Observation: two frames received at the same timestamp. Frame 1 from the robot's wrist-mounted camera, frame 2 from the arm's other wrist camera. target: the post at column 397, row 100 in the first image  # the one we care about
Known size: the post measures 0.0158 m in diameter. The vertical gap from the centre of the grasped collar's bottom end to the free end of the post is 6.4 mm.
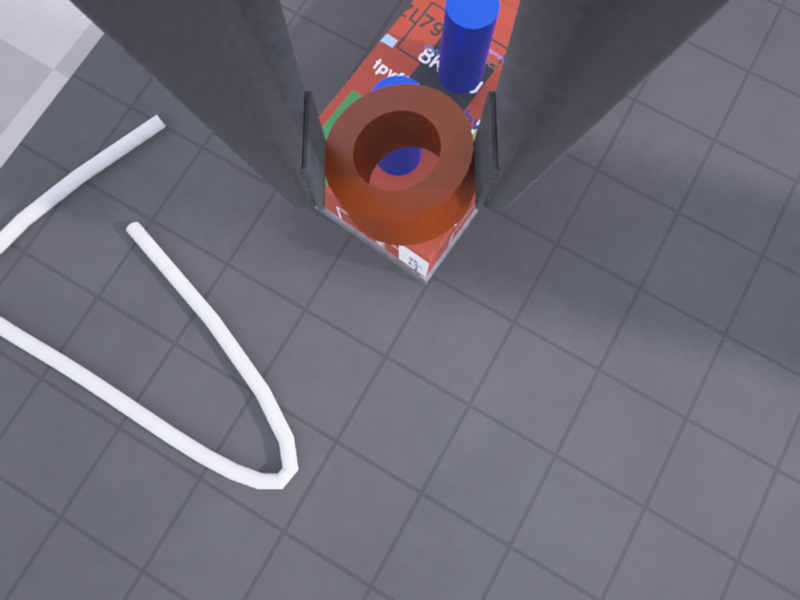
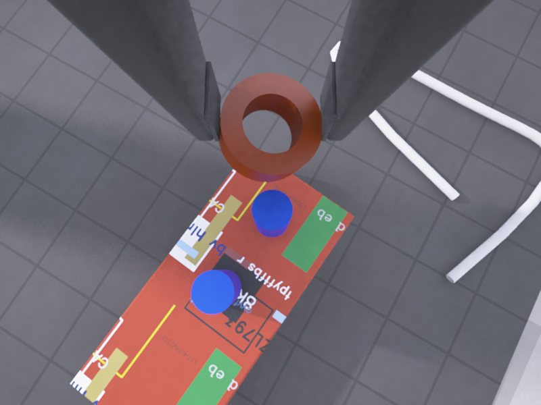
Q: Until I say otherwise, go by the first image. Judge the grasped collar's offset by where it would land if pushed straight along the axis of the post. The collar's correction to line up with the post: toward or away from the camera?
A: Away
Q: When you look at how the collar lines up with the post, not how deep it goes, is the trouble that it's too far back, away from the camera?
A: No
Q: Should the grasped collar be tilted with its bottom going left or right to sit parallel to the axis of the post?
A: left
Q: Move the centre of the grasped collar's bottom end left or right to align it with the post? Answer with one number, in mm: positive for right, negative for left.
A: -3.0
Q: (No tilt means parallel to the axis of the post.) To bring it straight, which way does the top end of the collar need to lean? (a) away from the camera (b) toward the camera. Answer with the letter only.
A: b
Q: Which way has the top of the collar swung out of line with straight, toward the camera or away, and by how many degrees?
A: Away from the camera, 4.7°
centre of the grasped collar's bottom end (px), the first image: (407, 182)
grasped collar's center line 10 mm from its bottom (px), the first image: (400, 162)
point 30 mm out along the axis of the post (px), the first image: (396, 25)
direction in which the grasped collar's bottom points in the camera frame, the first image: [0.19, 0.26, 0.95]
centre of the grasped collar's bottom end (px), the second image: (265, 136)
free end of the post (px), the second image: (272, 209)
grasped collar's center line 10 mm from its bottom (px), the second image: (269, 128)
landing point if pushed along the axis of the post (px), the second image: (265, 142)
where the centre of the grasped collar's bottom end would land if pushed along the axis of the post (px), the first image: (407, 192)
